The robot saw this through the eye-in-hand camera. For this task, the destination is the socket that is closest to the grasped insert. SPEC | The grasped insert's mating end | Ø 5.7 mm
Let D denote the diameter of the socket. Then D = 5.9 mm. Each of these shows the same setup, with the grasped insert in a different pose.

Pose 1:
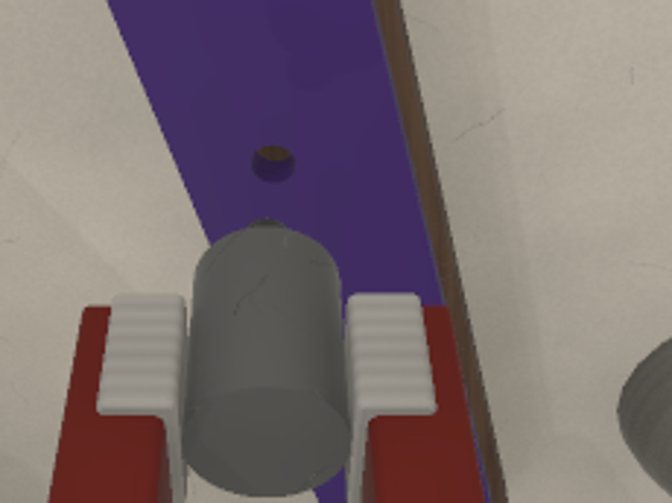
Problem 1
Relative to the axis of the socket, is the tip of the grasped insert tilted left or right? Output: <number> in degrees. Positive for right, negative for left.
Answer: -3
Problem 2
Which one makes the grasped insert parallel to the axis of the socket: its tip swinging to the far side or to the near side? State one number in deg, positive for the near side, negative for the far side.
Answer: 2
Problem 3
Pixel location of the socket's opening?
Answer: [273, 164]
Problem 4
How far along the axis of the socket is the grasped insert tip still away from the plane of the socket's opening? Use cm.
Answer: 1.47 cm

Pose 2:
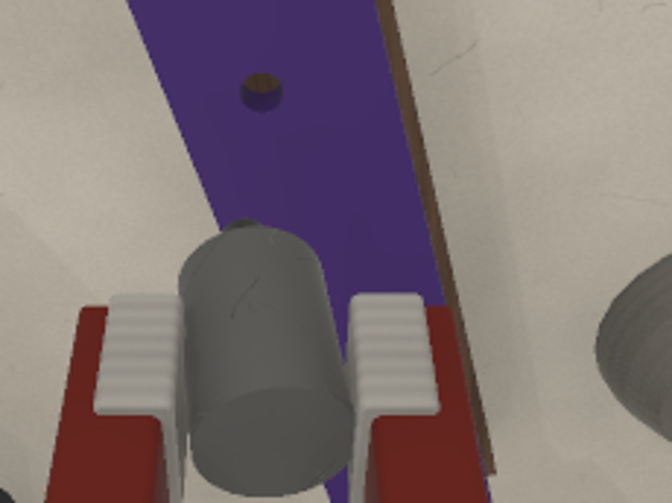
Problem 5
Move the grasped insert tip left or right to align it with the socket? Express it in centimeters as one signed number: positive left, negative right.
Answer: -0.20
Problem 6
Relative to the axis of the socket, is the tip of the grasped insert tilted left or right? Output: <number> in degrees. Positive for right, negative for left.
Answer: -6
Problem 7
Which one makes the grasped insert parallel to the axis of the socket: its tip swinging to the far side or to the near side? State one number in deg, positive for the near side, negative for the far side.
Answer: 0
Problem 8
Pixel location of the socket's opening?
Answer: [261, 92]
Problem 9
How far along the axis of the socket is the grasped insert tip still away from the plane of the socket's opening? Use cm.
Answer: 2.39 cm

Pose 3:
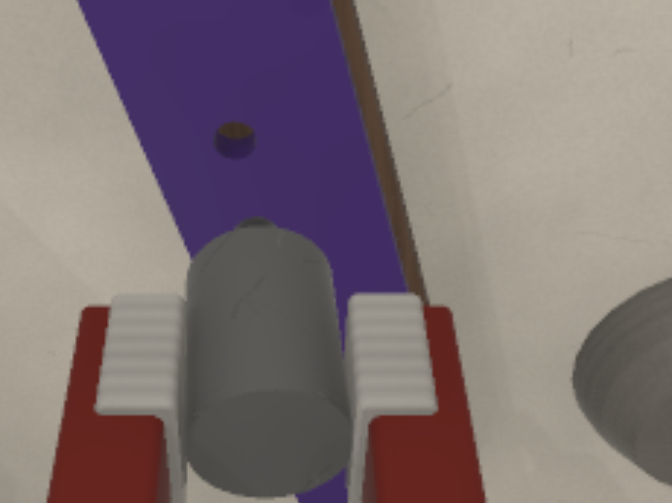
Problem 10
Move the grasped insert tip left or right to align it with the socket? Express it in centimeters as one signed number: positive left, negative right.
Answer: 0.29
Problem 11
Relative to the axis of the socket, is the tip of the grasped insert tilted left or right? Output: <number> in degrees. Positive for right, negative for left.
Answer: -3
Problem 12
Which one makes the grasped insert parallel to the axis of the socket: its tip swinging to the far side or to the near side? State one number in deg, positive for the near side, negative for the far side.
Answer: -1
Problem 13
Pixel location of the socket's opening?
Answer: [235, 140]
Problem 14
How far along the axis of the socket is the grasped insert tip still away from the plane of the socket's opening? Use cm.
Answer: 2.15 cm

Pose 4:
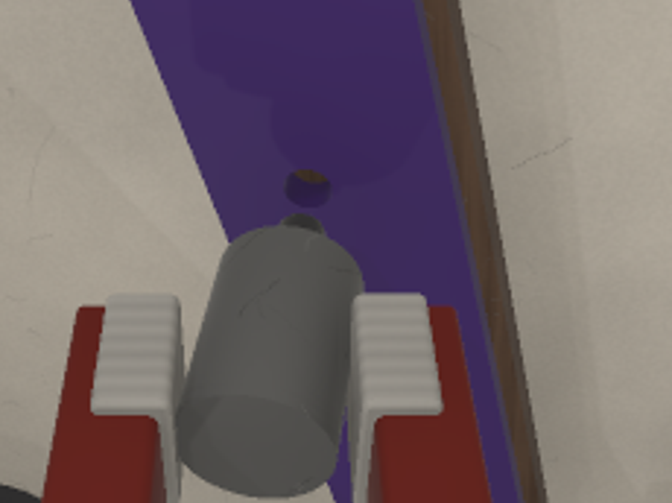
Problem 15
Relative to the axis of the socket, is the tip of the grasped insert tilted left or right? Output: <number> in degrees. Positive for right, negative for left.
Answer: 0
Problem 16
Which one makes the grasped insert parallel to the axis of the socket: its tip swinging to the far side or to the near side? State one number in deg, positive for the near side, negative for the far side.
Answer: 0
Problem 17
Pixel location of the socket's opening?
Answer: [307, 189]
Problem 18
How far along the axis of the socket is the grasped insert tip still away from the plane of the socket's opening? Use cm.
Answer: 0.45 cm
